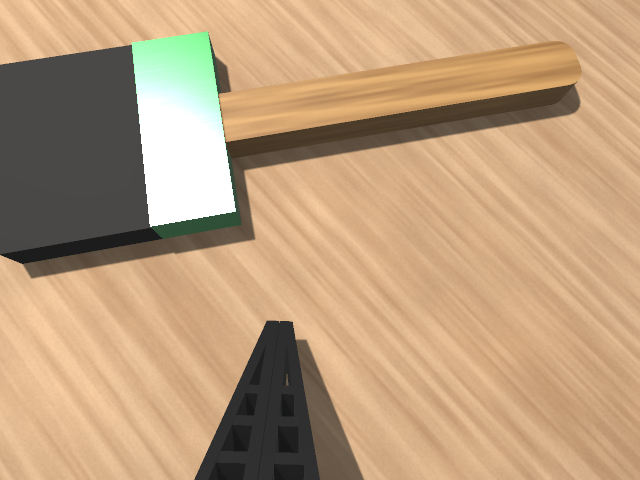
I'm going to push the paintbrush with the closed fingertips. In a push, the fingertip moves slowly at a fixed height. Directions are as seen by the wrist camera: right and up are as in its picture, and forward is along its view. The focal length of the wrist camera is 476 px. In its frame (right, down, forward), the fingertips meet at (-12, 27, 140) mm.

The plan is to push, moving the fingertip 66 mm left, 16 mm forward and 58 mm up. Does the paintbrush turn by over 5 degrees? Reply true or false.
true
